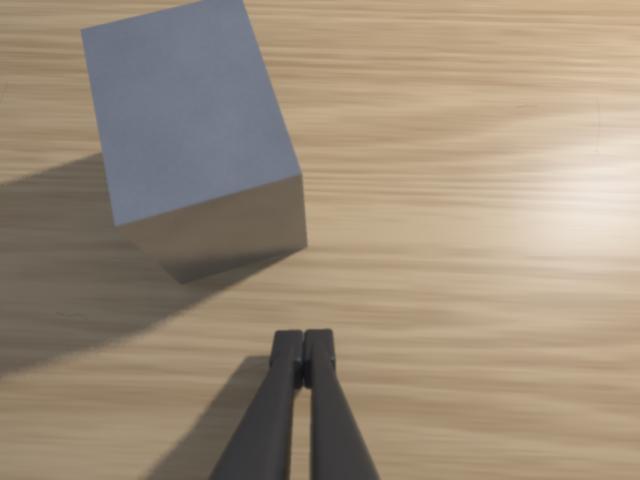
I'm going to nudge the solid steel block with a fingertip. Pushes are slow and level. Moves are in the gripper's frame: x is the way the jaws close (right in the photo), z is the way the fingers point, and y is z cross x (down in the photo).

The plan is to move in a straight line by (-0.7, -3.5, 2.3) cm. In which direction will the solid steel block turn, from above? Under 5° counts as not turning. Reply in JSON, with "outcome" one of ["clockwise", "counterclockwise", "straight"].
{"outcome": "counterclockwise"}

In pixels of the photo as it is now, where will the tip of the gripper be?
(282, 217)

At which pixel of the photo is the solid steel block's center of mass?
(207, 151)

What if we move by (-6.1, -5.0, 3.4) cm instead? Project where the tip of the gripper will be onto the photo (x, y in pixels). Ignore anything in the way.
(126, 173)

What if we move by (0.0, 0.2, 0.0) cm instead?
(304, 348)
